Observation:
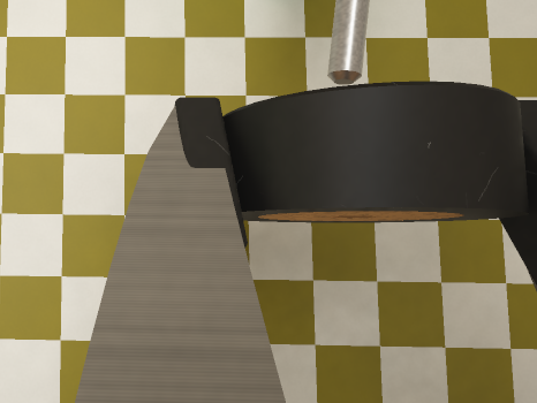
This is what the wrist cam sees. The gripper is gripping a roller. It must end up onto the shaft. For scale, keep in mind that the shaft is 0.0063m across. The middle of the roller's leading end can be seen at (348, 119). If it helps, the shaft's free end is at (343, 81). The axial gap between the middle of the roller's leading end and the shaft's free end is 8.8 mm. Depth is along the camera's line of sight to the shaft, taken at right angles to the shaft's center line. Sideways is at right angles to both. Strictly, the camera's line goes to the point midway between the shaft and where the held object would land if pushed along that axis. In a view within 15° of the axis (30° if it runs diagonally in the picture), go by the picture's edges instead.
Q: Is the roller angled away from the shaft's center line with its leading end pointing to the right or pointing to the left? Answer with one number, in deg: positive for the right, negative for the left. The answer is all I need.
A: -8
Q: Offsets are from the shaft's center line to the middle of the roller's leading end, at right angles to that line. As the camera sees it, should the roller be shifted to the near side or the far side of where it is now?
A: the far side
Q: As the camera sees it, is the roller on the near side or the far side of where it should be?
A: the near side
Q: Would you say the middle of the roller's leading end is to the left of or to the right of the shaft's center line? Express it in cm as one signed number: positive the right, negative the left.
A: 0.16
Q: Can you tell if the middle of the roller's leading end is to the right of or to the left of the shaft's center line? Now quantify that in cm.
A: Right, 0.16 cm
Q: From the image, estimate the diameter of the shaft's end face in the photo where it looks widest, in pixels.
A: 20 px
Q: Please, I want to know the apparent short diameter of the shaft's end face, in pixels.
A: 6 px
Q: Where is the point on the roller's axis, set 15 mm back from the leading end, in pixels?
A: (352, 197)
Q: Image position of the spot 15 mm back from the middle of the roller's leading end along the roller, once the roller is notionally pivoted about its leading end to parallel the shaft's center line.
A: (340, 196)
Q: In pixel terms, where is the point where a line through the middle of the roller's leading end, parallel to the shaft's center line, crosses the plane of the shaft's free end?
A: (353, 76)
